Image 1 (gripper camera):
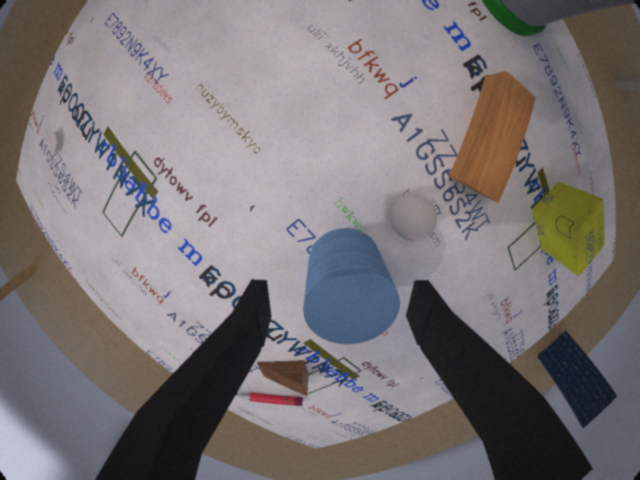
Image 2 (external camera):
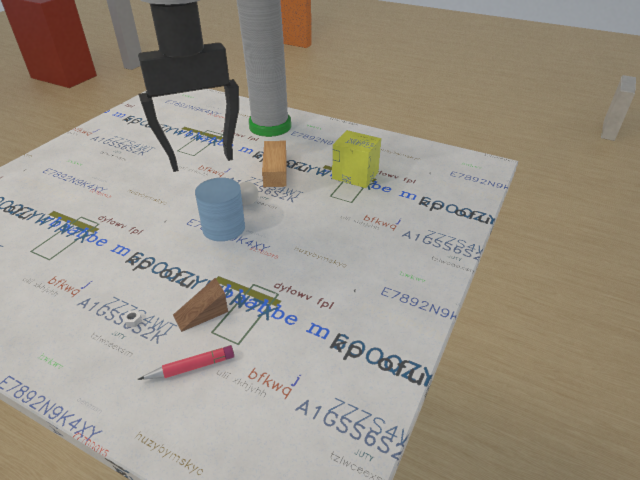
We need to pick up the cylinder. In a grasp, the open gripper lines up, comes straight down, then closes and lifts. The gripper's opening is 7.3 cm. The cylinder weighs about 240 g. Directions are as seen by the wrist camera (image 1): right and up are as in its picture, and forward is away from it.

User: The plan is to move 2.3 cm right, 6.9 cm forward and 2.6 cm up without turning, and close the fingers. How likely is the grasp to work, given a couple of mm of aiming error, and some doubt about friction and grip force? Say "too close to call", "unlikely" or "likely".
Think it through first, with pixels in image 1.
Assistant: Open fingertips: (316, 245) and (407, 246)
Their height above the table: 3.1 cm
Way in: a finger hits the cylinder at (314, 289).
Answer: unlikely
